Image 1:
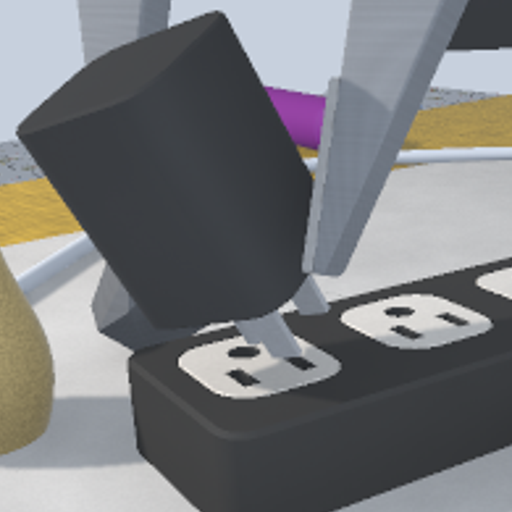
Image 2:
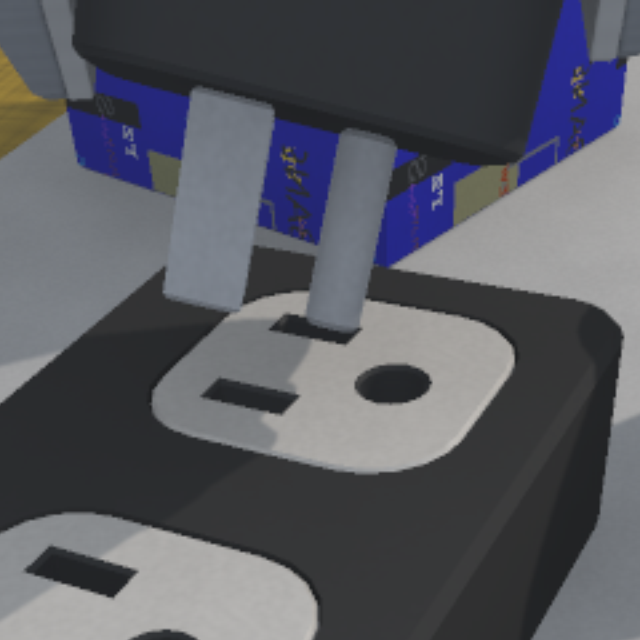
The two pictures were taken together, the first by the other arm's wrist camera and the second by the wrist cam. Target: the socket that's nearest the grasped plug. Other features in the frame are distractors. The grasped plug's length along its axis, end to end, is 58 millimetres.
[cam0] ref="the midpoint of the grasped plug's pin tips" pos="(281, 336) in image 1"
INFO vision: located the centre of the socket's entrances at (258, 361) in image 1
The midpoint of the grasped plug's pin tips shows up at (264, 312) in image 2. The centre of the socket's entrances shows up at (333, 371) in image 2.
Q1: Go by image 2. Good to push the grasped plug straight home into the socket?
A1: No. Tilt the grasped plug's back end 17° left and 22° toward the camera, pivoting on its bottom. Turn it 27° clockwise, as seen from its back end. Move the grasped plug 5.7 mm right. Then guide it straight in.
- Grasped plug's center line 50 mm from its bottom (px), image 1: (142, 111)
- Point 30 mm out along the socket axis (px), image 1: (248, 212)
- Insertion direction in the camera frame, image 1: [0.03, 0.91, 0.40]
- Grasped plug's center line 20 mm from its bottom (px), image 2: (312, 44)
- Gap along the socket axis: 6.1 mm
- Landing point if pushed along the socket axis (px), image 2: (271, 377)
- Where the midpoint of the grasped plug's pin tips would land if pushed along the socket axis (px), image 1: (283, 365)
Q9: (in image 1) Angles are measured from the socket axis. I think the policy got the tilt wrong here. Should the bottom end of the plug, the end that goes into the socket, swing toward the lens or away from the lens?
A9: toward
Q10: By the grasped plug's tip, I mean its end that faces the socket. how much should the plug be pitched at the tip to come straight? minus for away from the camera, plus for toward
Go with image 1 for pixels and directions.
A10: +10°
